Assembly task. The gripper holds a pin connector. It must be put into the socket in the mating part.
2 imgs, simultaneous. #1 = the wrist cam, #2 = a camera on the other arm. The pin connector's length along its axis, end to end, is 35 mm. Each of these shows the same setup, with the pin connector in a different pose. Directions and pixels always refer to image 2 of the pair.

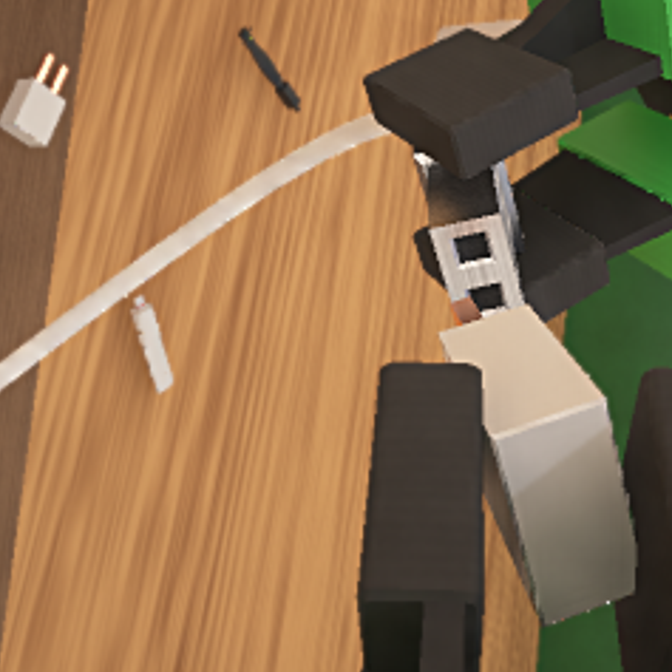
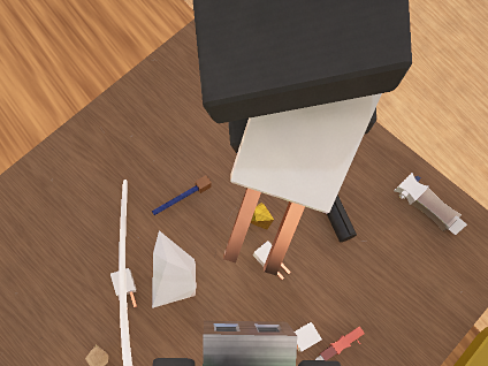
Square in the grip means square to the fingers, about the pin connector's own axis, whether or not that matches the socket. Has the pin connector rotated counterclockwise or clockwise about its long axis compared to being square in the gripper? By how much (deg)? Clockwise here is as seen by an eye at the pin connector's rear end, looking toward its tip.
16° counterclockwise

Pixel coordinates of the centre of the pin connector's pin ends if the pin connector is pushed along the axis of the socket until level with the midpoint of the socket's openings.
(247, 324)

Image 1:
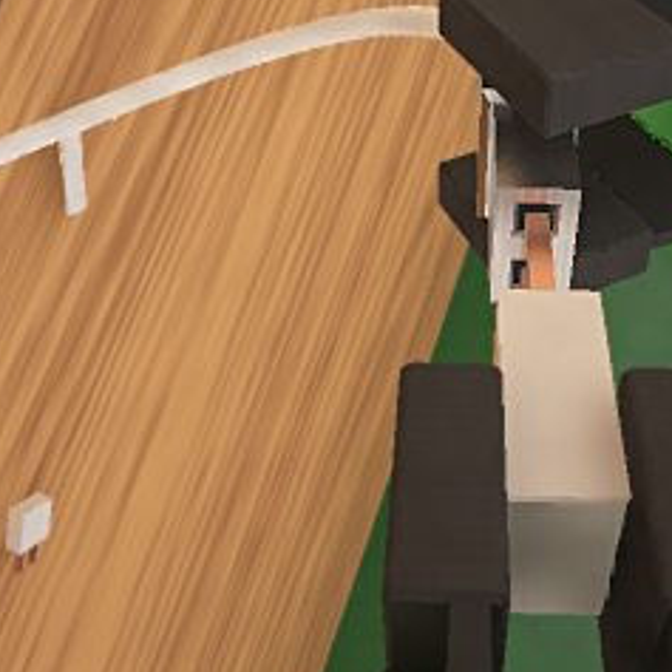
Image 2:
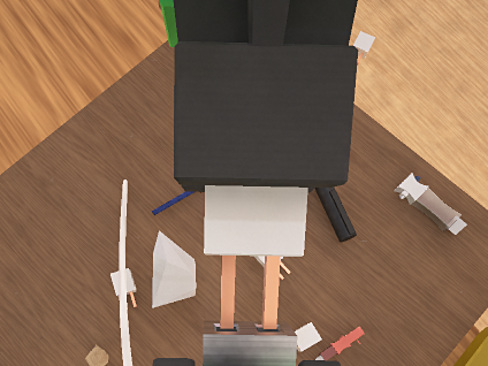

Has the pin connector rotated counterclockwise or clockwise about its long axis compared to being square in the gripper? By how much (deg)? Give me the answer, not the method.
0°

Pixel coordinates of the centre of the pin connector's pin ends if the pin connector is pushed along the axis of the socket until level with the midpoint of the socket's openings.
(247, 327)

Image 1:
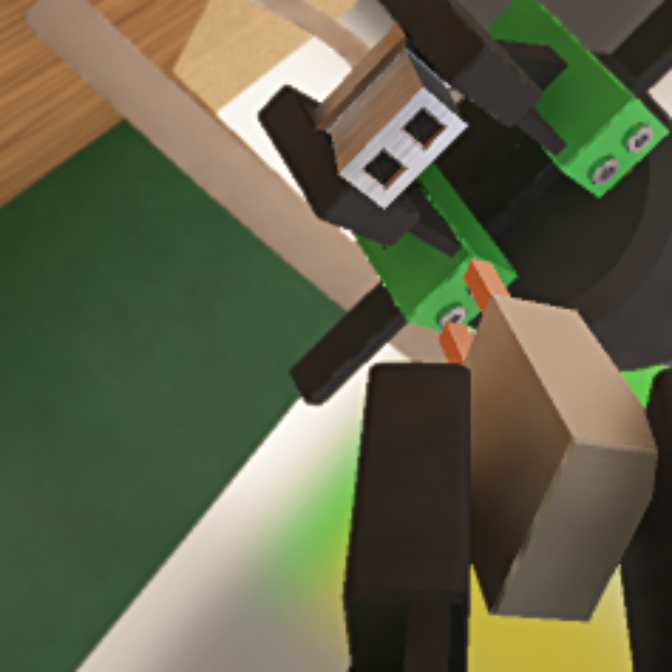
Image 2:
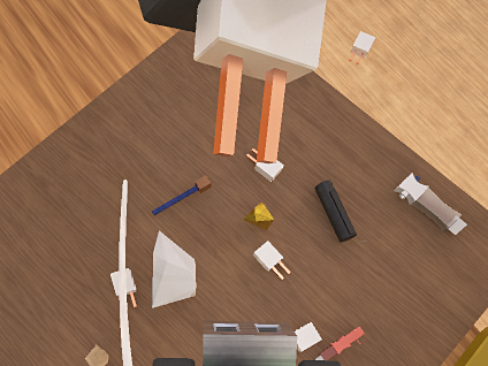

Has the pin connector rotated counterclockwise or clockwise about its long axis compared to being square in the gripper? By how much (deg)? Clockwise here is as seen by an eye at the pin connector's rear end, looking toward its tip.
20° clockwise

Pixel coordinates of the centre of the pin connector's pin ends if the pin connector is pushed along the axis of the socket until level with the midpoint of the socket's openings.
(239, 336)
